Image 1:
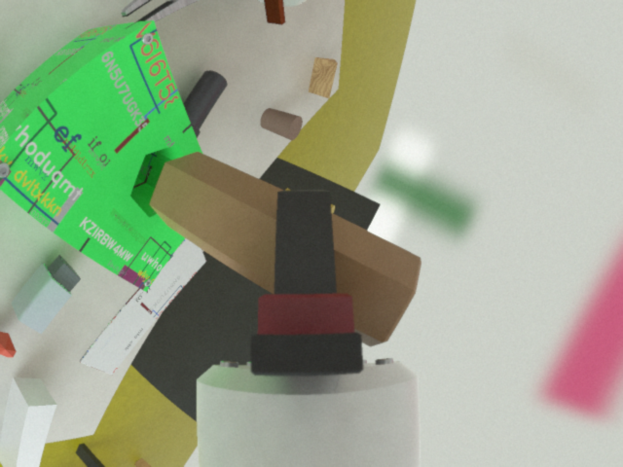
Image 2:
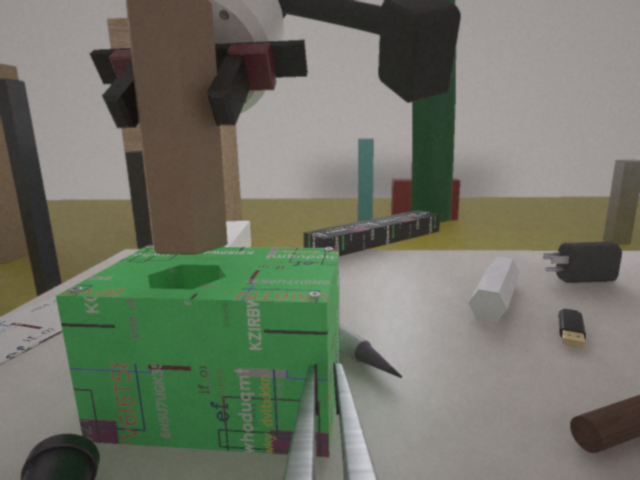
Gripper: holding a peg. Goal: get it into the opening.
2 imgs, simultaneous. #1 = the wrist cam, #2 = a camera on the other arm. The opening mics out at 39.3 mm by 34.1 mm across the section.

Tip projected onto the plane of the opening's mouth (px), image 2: [193, 276]
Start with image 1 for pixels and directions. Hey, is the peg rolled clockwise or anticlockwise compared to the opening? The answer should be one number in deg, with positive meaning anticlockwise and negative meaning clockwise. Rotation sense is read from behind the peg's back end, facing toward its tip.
0
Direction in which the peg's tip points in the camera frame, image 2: [0.01, 0.97, 0.26]
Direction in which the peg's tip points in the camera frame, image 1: [-0.87, -0.44, 0.23]
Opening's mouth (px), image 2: [186, 275]
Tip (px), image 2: [190, 245]
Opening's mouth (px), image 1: [162, 181]
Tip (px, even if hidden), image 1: [179, 188]
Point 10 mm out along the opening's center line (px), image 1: [175, 188]
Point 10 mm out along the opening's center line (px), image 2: [184, 255]
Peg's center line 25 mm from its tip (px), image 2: [185, 192]
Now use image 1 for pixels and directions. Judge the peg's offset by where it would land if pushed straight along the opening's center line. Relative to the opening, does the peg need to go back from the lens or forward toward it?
Back from the lens, 3.1 mm.
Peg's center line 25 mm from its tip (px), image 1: [219, 210]
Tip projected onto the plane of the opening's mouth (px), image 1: [160, 176]
